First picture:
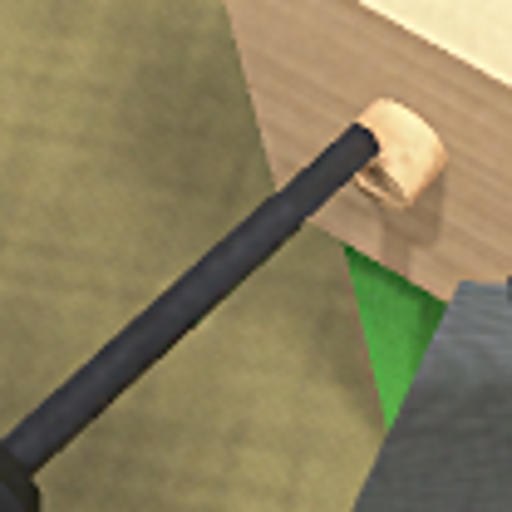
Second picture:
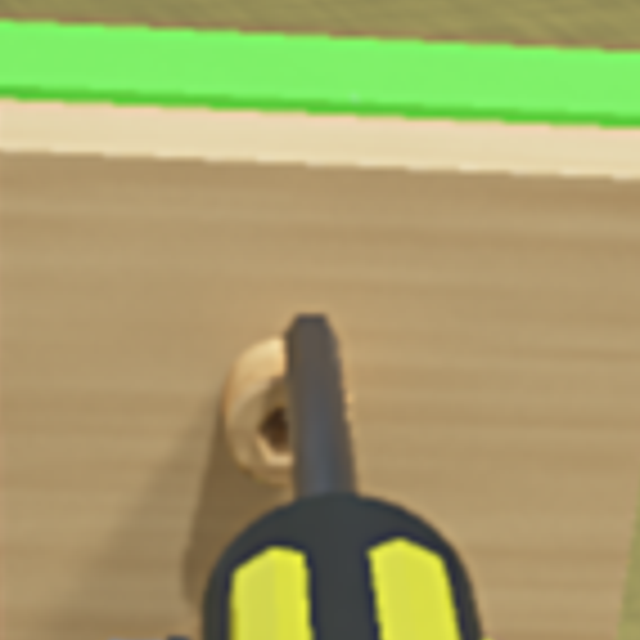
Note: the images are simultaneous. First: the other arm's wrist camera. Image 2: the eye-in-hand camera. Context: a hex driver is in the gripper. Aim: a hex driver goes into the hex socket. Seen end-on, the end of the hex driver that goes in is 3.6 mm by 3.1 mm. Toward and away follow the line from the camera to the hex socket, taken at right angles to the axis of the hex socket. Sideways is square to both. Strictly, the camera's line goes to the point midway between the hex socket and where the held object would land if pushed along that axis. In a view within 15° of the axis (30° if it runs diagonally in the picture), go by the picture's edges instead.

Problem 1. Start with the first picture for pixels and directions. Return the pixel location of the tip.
x=366, y=138

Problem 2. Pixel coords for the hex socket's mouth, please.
x=370, y=178

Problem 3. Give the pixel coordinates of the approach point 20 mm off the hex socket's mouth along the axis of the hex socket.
x=222, y=350

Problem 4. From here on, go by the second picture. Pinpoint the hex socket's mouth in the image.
x=289, y=434

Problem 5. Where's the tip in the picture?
x=310, y=336

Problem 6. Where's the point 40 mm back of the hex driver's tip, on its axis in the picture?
x=335, y=586

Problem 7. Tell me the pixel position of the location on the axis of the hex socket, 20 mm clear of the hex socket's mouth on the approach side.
x=306, y=597

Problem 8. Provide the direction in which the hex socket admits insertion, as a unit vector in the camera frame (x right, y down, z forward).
[-0.08, -0.61, 0.79]

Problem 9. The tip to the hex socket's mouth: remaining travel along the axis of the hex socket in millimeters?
0.4 mm

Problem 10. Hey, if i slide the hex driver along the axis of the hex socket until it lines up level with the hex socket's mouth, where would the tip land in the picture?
x=309, y=333

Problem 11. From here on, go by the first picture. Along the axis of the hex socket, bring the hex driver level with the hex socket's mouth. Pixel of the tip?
x=368, y=134

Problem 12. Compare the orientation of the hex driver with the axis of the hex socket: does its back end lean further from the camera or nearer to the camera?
nearer

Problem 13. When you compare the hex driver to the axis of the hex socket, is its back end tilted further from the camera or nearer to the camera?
nearer

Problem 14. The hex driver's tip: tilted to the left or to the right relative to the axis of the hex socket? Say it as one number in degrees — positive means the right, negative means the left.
5.5

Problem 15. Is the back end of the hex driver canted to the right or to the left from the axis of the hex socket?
left

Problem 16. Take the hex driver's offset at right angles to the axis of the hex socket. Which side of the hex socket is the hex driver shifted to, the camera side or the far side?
The camera side, 6.7 mm.

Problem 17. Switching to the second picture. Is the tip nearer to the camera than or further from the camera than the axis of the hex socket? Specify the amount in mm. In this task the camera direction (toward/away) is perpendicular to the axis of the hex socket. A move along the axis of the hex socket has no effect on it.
nearer, 6.9 mm
